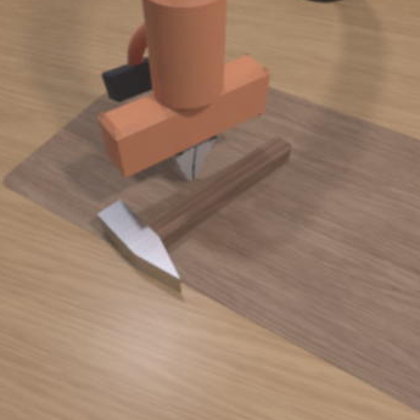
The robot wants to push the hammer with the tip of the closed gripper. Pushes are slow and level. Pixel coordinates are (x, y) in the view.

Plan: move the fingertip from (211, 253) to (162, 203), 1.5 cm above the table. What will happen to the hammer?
It slides, and turns counterclockwise by about 40° (seen from above).
